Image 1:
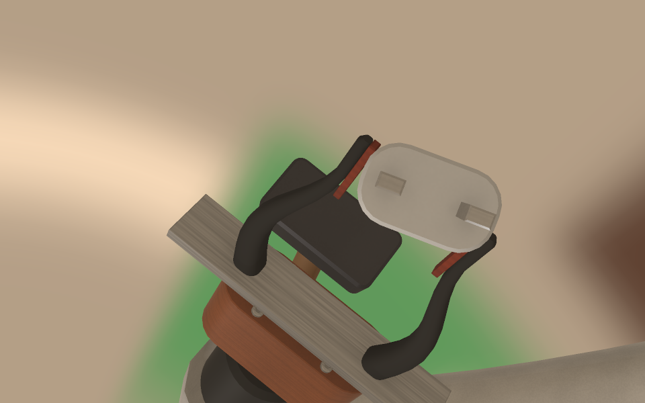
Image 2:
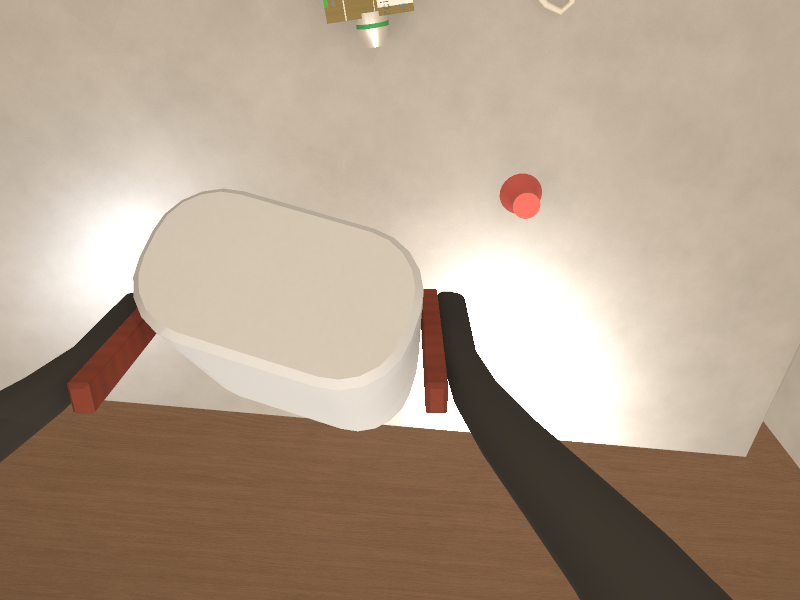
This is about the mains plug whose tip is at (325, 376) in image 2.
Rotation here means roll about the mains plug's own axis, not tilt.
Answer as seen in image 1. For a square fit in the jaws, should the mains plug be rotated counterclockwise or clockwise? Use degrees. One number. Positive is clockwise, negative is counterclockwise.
18
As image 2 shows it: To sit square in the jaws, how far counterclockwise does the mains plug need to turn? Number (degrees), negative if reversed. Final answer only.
18
